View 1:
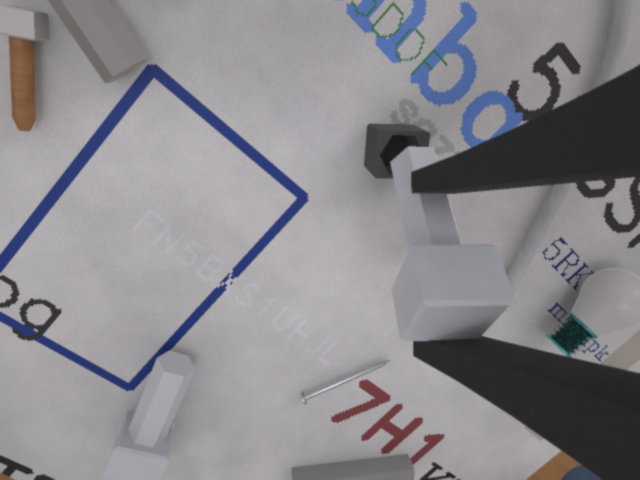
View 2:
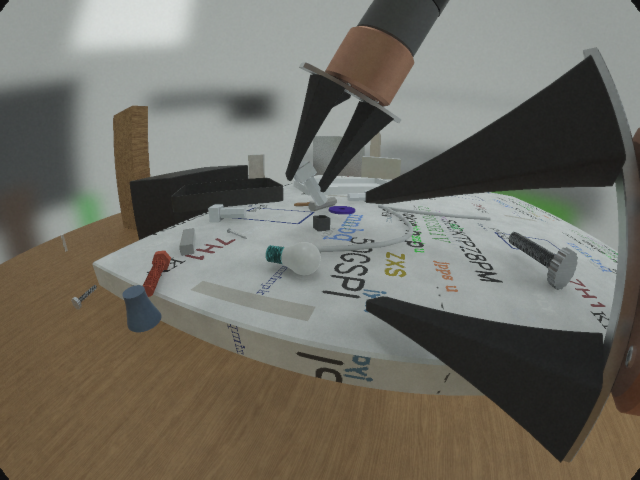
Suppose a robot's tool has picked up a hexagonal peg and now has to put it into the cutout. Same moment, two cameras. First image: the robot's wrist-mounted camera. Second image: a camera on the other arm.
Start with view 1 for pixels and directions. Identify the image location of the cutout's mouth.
(401, 155)
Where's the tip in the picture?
(414, 162)
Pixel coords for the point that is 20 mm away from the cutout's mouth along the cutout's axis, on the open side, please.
(422, 170)
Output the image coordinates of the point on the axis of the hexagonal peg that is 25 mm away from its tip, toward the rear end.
(431, 231)
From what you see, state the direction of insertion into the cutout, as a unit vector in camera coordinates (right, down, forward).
[-0.14, -0.38, 0.91]
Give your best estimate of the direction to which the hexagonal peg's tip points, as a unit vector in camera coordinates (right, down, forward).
[-0.07, -0.82, 0.57]
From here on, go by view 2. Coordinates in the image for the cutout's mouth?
(321, 217)
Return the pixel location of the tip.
(322, 202)
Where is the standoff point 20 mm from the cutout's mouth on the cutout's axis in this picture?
(321, 200)
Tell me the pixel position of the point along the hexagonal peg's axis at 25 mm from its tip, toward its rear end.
(311, 185)
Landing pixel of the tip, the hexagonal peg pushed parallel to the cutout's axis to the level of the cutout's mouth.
(322, 216)
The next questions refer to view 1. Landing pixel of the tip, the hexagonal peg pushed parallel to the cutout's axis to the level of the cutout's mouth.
(397, 150)
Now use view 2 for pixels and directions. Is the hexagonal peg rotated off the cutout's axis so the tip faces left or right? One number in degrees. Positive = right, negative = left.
+30
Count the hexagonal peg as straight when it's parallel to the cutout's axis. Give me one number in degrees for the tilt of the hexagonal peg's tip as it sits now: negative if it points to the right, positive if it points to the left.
-30°
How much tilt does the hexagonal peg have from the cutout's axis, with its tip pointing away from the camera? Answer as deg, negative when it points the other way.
+13
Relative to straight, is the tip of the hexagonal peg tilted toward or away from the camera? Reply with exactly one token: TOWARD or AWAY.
AWAY
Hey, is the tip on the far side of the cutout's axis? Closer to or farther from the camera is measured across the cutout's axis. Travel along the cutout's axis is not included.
yes
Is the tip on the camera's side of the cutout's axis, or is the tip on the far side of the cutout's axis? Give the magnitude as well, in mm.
2.1 mm to the far side
